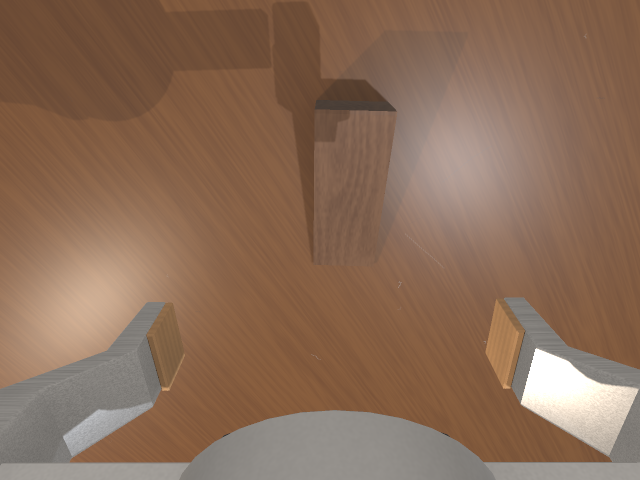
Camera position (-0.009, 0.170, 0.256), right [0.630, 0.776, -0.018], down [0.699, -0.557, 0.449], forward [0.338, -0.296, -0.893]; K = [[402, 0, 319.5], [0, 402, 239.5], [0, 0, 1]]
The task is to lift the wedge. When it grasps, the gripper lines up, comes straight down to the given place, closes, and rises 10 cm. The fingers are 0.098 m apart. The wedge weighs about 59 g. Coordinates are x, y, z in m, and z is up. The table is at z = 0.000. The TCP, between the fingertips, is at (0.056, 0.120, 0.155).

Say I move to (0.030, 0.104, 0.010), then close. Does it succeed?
No.

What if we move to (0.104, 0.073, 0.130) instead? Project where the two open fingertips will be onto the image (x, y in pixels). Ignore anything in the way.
(206, 410) and (426, 409)

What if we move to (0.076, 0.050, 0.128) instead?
(126, 395) and (346, 394)
